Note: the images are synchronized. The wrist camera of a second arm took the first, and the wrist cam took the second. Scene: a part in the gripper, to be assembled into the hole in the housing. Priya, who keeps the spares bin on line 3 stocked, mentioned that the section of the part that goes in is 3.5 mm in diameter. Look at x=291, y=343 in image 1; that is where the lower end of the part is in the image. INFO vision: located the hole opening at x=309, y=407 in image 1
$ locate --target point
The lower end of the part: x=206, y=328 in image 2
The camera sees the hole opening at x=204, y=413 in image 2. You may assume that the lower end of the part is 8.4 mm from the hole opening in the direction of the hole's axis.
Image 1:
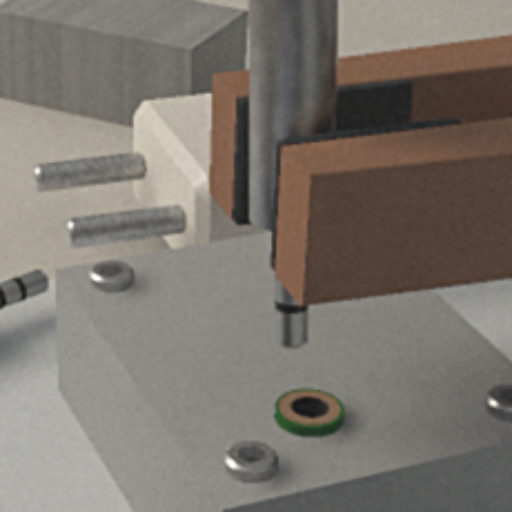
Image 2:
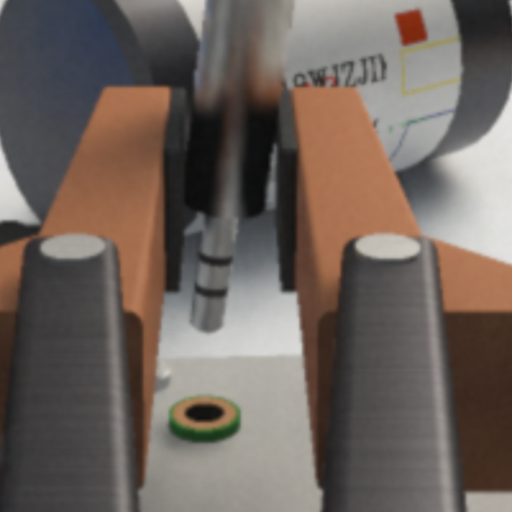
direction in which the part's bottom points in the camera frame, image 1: [0.02, 0.93, 0.36]
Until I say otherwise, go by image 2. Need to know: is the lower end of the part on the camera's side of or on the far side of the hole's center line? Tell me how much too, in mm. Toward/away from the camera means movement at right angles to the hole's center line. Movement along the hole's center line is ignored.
far side, 2.5 mm
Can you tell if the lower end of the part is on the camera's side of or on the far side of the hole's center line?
far side
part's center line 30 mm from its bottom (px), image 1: x=293, y=64
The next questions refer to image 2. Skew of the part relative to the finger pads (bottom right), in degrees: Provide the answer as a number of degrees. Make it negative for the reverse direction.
-7
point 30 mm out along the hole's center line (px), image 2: x=203, y=137
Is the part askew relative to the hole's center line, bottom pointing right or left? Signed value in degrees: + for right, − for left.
-7
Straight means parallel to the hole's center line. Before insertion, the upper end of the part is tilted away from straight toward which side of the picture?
Right
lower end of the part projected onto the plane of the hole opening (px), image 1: x=287, y=410
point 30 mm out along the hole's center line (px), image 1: x=327, y=153
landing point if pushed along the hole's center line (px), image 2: x=206, y=401
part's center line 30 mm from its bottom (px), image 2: x=243, y=51
